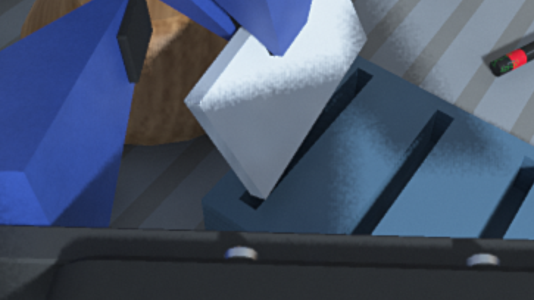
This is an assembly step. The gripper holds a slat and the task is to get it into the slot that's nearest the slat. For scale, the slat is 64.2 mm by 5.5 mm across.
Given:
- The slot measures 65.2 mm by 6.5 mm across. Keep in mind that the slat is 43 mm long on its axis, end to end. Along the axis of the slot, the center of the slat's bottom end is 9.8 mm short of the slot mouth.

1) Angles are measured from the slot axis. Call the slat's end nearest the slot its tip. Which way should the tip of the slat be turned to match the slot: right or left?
Left
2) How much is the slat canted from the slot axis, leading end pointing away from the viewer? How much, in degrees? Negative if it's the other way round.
-2
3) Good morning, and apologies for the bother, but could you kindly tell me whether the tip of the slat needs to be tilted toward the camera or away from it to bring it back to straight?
Away
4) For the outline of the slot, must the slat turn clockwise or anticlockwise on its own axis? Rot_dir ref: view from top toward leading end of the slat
Clockwise
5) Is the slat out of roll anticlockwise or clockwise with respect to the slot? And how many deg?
4° anticlockwise
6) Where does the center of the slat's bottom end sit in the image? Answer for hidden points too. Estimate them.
(313, 111)
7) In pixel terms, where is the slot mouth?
(311, 132)
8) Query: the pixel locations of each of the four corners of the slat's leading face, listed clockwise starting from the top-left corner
(353, 37), (367, 39), (265, 200), (251, 194)
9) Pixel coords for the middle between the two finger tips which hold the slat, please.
(274, 37)
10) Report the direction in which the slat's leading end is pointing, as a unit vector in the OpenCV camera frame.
[0.33, 0.70, 0.63]
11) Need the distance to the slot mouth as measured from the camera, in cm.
23.2 cm
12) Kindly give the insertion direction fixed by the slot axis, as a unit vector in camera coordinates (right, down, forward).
[-0.04, 0.72, 0.70]
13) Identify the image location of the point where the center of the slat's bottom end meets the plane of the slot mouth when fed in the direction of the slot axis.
(312, 131)
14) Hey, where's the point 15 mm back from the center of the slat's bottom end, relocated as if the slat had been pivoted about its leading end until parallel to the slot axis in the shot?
(314, 79)
